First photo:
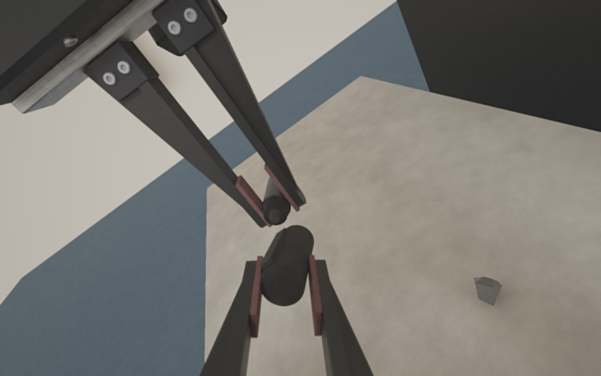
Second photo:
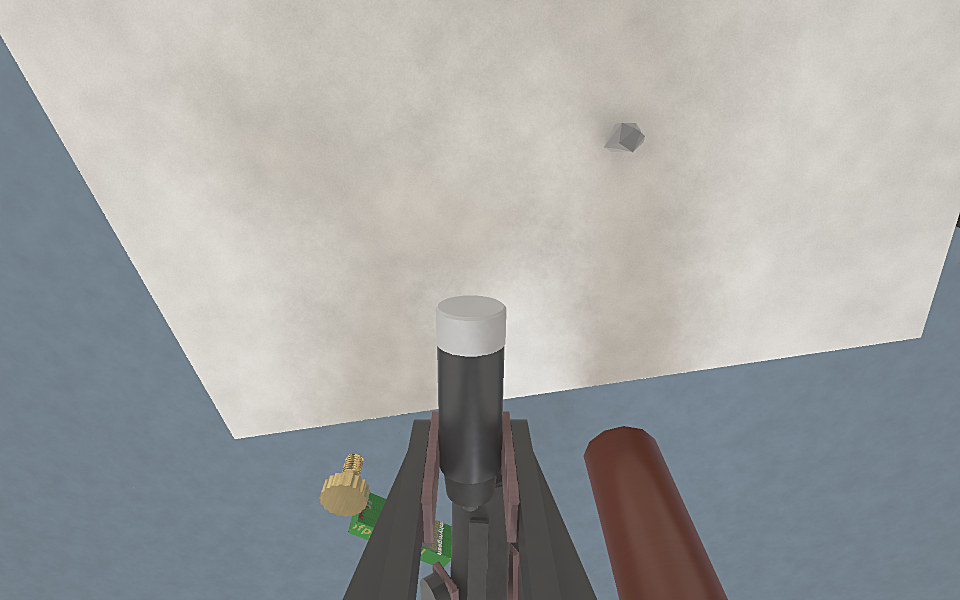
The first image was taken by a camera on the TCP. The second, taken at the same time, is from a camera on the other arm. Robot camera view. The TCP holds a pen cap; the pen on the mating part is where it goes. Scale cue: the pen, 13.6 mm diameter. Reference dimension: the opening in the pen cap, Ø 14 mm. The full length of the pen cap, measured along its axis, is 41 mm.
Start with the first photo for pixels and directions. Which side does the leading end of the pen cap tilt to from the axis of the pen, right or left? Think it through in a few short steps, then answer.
Leading end at (297, 240)
30 mm back along its center line: (286, 270)
If it were straight, that would be at (297, 282)
The difference has a component of 11.1 px left
At about 2.5 px/mm, that's 11.1 / 2.5 = 4.4 mm
Its back end leans asin(4.4 / 30) = 8° that way, so its leading end points right
Final answer: Right
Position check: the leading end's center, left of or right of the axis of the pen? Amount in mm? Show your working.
Leading end at (297, 240), pen at (274, 219)
Gap along the axis ≈ 1.9 mm
Pushed straight on, it lands at (297, 238)
Its miss has a component of 23.6 px right
Scale that way ≈ 2.03 px/mm
Offset = 23.6 / 2.03 = 11.6 mm
Final answer: Right, 11.6 mm
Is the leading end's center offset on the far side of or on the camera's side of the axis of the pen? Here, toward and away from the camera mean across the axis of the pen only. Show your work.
The first photo: leading end at (297, 240), pen at (274, 219)
The second photo: leading end at (482, 473), pen at (470, 505)
Let g be the gap along the axis, d the offset away from the first photo's camera, and s the offset to the right in the first photo
s ≈ 11.6 mm
In the first photo it looks 8.8 mm out along the axis: 0.49 g + 0.87 d - 0.07 s = 8.8
In the second photo it looks -8.4 mm out along the axis: 0.75 g - 0.54 d - 0.39 s = -8.4
Solving: g = 2.0 mm, d = 9.9 mm
Final answer: Far side
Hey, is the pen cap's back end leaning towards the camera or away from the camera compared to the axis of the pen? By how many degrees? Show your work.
Leading end at (297, 240)
30 mm back along its center line: (286, 270)
If it were straight, that would be at (297, 282)
The difference has a component of 9.8 px towards the camera
At about 2.01 px/mm, that's 9.8 / 2.01 = 4.9 mm
Its back end leans asin(4.9 / 30) = 9° that way, so its leading end points away from the camera
Final answer: Towards, 9°
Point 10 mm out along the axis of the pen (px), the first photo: (273, 230)
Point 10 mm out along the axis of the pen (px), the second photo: (470, 536)
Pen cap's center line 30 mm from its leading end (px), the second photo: (479, 571)
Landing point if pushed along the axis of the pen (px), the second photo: (482, 467)
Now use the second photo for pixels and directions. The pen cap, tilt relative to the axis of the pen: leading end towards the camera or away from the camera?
Away
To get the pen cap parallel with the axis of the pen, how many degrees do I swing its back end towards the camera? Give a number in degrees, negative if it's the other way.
-13
